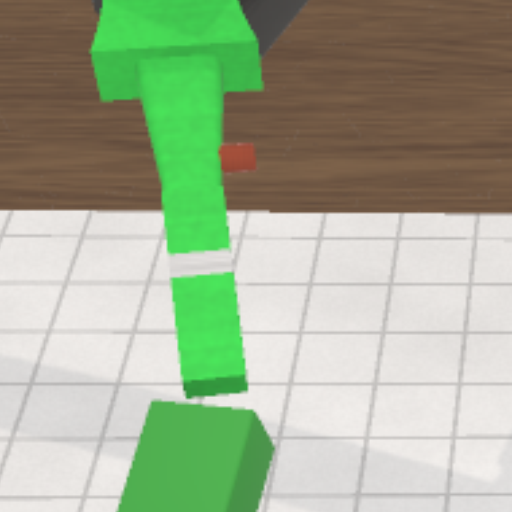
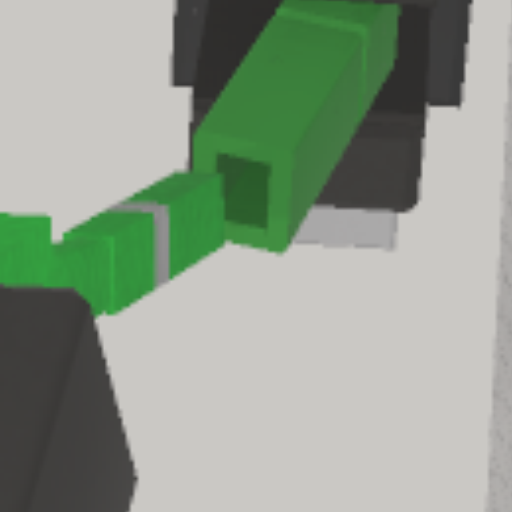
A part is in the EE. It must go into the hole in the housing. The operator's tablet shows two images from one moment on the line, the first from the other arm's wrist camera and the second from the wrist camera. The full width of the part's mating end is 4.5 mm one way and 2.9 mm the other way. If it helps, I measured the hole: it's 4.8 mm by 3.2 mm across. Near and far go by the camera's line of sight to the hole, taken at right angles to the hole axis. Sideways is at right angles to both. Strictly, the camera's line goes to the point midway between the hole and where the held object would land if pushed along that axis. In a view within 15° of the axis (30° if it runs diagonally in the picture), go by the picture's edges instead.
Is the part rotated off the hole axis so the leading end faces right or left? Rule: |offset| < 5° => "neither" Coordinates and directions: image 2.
Right

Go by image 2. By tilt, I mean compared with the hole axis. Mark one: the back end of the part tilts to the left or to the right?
left

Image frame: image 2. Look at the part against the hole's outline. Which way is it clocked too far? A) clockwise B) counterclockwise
B

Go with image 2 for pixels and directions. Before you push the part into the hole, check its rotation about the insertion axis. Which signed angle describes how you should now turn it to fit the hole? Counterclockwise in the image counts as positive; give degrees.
-11.2°

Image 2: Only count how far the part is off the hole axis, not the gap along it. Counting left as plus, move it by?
-1 mm

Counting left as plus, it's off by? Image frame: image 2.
1 mm

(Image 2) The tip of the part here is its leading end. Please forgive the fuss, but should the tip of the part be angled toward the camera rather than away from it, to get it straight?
Yes

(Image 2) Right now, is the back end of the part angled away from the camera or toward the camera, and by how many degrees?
Toward the camera, 16.3 degrees
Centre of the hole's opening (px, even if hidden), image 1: (213,425)
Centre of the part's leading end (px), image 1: (215,386)
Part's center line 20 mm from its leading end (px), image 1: (189,157)
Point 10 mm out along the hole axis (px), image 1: (247,309)
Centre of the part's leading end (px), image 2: (201,207)
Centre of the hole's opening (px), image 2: (240,192)
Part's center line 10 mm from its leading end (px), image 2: (135,246)
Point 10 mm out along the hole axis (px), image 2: (183,285)
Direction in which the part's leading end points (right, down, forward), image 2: [0.14, -0.17, 0.98]
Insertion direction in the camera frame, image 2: [0.13, -0.49, 0.86]
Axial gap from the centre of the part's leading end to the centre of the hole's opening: 2 mm
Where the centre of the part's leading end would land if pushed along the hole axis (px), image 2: (215,186)
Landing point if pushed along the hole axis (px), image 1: (207,414)

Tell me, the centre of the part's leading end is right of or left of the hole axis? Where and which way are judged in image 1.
Left

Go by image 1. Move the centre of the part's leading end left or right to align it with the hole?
Right
